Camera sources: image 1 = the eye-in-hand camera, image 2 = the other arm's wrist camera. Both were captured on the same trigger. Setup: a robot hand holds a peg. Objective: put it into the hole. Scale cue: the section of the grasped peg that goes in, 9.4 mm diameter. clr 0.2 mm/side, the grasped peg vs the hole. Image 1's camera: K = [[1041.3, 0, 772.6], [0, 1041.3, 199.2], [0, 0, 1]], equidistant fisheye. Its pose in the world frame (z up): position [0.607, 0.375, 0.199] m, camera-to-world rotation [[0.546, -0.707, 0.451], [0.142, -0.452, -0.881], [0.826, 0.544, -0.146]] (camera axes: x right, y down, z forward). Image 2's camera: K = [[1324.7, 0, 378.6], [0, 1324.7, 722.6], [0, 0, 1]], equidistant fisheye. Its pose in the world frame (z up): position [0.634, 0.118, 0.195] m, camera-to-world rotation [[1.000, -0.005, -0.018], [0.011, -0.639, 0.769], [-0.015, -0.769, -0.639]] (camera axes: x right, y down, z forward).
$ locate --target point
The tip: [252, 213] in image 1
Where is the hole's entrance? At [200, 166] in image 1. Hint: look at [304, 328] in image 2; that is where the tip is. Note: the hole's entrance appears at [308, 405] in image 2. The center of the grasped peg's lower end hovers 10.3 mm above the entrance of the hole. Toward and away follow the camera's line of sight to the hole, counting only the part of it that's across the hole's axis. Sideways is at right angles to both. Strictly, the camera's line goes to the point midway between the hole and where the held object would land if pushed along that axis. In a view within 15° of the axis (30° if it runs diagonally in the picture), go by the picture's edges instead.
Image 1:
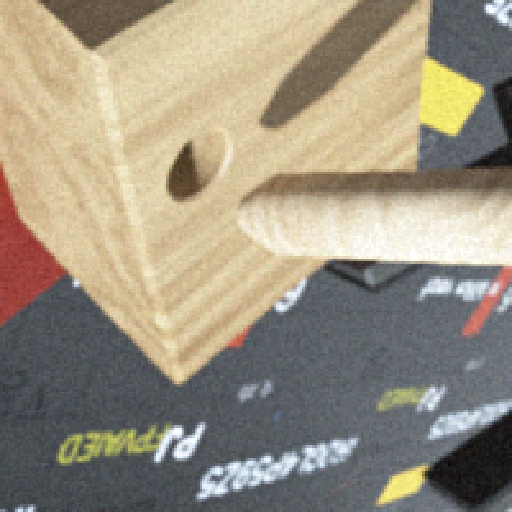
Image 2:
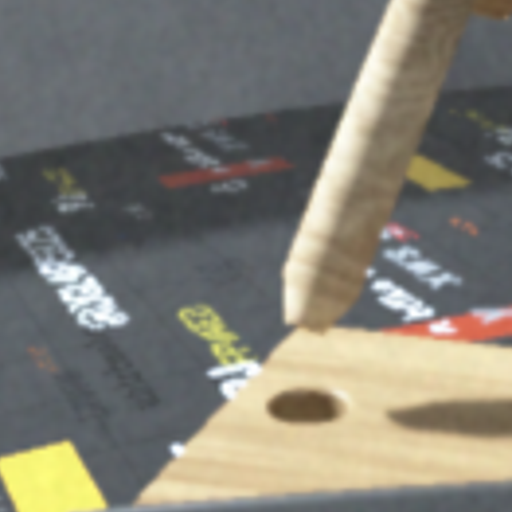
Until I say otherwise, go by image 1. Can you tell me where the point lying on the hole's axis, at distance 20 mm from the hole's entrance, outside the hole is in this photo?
[306, 258]

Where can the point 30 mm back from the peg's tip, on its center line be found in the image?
[445, 215]

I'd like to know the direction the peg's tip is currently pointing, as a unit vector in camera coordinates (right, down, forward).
[-0.94, 0.00, 0.34]

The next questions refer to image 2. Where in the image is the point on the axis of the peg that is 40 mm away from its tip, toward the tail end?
[421, 31]

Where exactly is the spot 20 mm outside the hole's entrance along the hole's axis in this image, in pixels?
[302, 253]

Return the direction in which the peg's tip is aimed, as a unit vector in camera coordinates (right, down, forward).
[-0.35, 0.91, 0.20]

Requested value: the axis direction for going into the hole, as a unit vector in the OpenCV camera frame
[0.02, 0.77, 0.64]

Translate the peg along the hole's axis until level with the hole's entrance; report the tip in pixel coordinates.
[308, 405]

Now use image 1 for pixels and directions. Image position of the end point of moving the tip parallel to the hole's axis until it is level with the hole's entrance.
[199, 166]

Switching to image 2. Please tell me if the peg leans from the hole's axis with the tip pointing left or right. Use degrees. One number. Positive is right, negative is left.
-23

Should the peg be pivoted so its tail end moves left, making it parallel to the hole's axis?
yes

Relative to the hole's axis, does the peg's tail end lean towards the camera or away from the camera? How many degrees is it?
away, 26 deg

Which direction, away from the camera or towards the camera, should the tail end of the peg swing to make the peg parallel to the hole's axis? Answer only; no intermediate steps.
towards
